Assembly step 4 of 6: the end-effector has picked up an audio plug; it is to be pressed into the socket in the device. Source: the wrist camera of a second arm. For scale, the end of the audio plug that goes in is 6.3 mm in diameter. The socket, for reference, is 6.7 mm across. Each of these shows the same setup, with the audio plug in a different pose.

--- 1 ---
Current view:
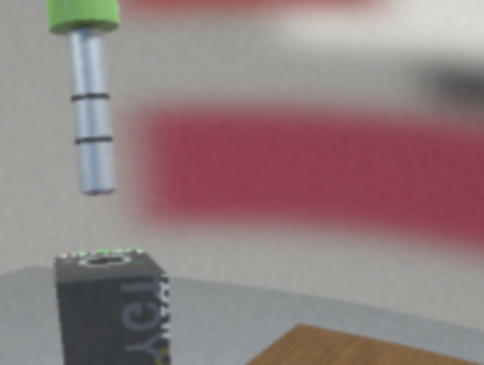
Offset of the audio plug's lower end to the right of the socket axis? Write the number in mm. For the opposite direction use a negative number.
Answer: -0.3
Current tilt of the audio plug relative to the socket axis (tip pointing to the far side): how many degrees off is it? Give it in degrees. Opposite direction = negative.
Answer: -2
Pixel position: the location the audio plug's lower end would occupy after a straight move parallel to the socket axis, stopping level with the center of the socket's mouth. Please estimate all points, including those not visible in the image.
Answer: (102, 255)

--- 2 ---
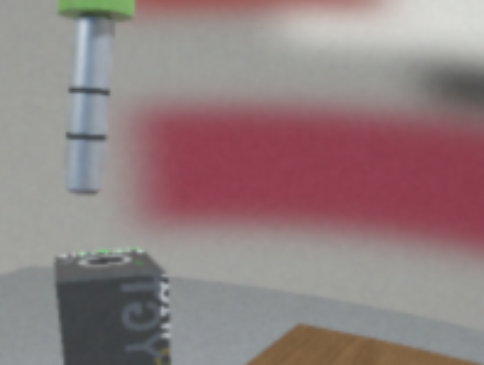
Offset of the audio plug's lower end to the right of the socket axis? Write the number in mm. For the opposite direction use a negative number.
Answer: -2.7
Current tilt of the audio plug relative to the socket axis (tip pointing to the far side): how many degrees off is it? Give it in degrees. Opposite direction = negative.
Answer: 4
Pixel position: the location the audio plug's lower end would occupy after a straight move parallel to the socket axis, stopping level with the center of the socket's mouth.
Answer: (88, 260)

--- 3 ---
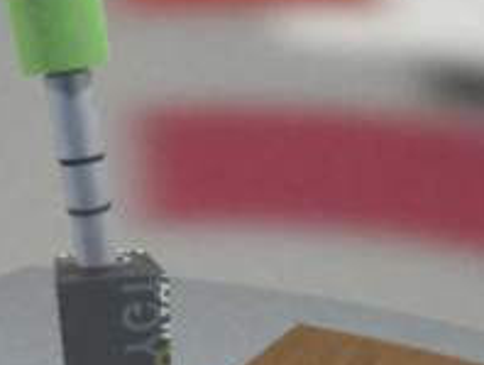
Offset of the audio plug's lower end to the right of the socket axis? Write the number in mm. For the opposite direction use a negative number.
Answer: -1.1
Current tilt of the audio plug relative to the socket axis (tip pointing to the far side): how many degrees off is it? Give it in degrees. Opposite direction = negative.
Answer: 14
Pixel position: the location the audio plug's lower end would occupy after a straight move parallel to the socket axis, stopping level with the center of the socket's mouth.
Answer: (98, 270)

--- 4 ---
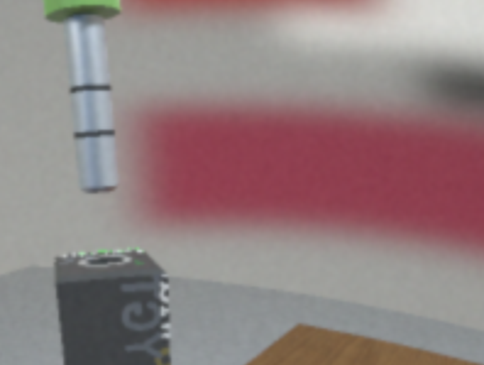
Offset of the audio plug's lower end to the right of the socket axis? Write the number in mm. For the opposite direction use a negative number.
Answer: 0.0
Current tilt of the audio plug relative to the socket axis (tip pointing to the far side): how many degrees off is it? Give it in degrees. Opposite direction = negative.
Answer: 0
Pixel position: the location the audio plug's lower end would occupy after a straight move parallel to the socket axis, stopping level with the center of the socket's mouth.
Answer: (104, 260)

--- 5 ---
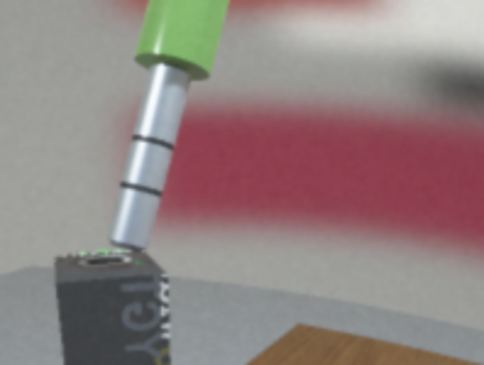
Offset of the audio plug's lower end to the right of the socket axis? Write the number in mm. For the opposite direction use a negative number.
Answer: 3.5
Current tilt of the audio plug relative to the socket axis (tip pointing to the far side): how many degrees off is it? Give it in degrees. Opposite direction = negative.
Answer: -7
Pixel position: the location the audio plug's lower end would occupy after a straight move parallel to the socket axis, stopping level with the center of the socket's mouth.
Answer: (127, 266)

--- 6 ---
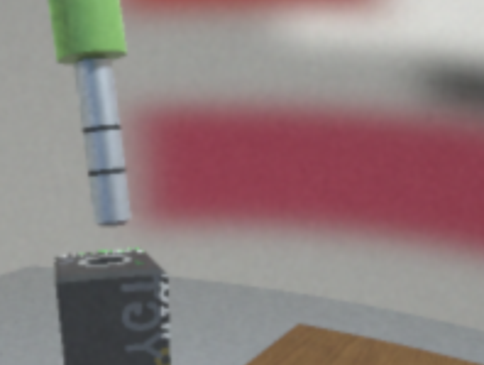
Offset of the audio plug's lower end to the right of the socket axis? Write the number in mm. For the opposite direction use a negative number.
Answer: 1.8
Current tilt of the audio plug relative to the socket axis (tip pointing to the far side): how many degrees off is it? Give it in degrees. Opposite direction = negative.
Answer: -1
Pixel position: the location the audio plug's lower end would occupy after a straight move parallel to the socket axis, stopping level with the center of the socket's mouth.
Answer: (115, 254)

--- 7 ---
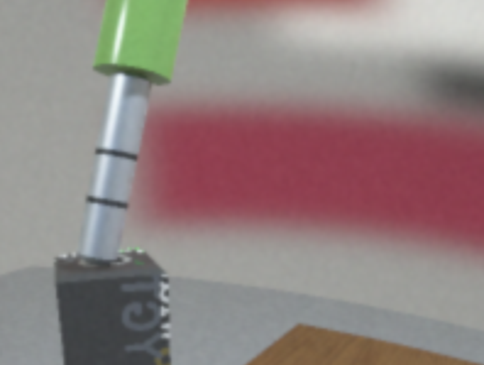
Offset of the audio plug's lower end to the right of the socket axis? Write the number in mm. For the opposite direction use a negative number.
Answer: -1.4
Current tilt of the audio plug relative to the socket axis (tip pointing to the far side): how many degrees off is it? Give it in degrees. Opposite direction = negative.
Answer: -3
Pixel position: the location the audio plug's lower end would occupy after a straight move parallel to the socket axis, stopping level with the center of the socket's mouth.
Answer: (96, 268)

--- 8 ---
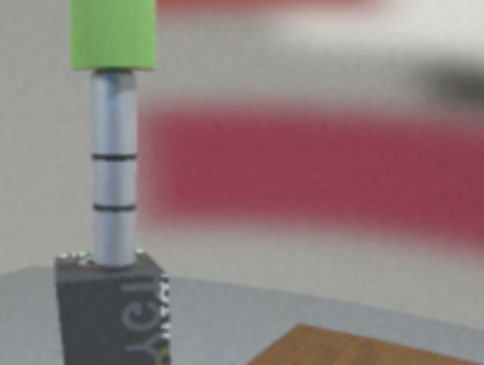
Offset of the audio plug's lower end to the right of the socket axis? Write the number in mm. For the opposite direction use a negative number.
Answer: 1.4
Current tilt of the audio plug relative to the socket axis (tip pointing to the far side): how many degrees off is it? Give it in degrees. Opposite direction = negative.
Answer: 5
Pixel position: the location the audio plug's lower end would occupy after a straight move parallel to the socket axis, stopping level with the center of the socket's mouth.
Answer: (114, 268)
